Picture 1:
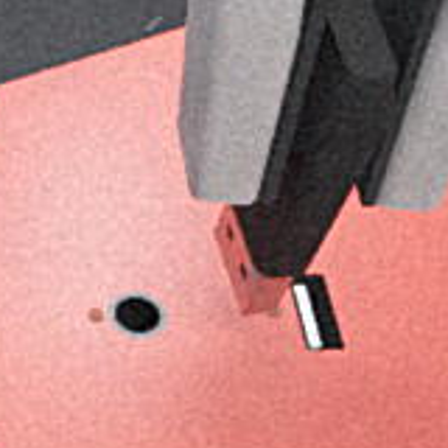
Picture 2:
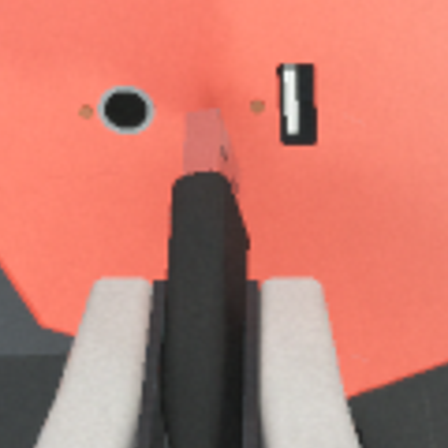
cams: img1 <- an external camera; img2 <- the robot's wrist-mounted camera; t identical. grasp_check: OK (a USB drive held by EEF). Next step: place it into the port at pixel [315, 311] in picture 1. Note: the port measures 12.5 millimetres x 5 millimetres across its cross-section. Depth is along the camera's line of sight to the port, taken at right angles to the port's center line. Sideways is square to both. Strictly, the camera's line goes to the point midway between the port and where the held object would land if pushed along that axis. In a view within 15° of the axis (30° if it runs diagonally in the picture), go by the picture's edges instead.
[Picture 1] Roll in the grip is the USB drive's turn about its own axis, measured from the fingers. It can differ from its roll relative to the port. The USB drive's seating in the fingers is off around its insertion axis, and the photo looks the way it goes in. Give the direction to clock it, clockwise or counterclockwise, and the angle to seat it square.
clockwise, 12.9°

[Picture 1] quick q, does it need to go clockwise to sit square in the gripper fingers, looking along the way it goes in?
yes

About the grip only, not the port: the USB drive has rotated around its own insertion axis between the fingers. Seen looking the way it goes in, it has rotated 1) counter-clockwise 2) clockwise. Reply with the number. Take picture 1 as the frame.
1

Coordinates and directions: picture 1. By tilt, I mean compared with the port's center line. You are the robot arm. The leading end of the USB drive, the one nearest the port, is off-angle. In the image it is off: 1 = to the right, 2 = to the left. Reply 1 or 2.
2

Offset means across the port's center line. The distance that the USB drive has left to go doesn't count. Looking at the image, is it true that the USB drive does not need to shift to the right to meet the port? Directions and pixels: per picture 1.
No

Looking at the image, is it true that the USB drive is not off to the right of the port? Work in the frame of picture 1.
Yes

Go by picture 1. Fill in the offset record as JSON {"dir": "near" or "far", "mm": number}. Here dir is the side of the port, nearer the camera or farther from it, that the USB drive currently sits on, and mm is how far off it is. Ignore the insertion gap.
{"dir": "near", "mm": 4.5}

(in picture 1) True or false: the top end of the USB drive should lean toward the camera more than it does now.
False

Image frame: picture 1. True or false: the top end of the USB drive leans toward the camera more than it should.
True

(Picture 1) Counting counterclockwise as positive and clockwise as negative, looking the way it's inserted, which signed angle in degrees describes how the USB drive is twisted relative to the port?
9.8°
